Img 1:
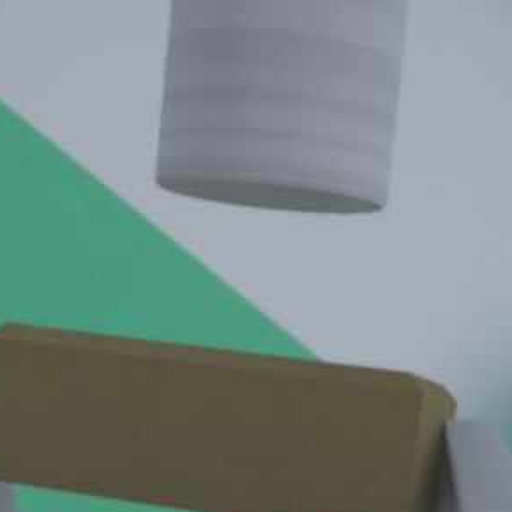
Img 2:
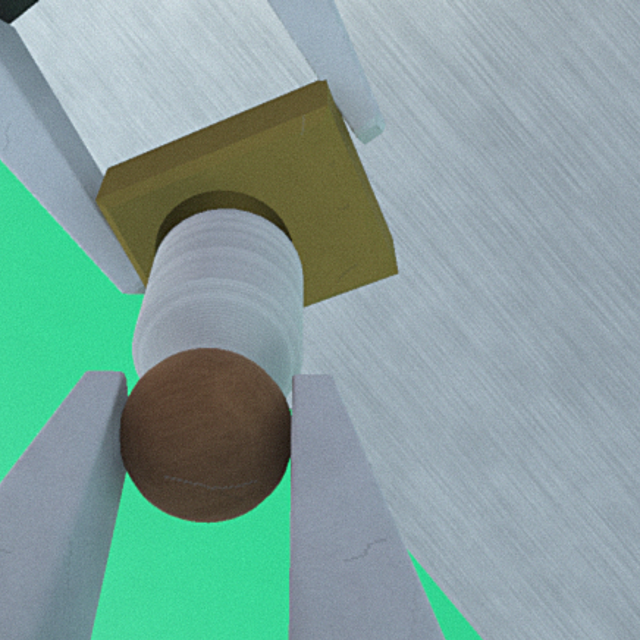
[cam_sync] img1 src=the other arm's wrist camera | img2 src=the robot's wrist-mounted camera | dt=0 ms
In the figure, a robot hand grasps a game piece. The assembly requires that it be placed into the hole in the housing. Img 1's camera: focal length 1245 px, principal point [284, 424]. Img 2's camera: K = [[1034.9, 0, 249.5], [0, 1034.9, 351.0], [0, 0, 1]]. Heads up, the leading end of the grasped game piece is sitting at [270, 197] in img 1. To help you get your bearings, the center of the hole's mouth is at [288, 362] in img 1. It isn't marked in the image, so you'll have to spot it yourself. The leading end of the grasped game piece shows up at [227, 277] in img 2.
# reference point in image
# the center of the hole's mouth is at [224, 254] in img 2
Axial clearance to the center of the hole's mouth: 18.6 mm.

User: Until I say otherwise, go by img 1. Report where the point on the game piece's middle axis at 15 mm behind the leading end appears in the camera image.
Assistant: [283, 67]
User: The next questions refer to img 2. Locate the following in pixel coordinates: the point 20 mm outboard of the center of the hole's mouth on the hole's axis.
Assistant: [217, 306]
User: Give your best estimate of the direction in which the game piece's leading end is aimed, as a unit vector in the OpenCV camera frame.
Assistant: [0.04, -0.51, 0.86]
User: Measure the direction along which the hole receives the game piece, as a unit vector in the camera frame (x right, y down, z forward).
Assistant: [0.04, -0.55, 0.83]
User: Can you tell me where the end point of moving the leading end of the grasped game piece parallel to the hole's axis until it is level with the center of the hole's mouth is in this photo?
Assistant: [233, 230]
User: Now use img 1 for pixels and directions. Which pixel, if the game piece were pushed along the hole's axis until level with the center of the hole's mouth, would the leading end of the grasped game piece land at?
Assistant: [250, 356]
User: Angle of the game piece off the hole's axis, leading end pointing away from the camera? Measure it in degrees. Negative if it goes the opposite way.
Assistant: 3
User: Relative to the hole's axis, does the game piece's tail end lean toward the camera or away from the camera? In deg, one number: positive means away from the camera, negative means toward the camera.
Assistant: -3
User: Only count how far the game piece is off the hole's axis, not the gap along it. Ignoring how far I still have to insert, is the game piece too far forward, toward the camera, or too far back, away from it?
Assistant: It's too far forward.
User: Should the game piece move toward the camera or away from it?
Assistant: away
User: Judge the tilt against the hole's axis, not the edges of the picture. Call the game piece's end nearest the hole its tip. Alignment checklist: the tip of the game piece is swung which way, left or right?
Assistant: right
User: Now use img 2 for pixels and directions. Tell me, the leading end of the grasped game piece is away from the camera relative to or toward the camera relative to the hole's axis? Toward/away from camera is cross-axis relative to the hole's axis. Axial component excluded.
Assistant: toward
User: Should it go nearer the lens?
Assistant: No
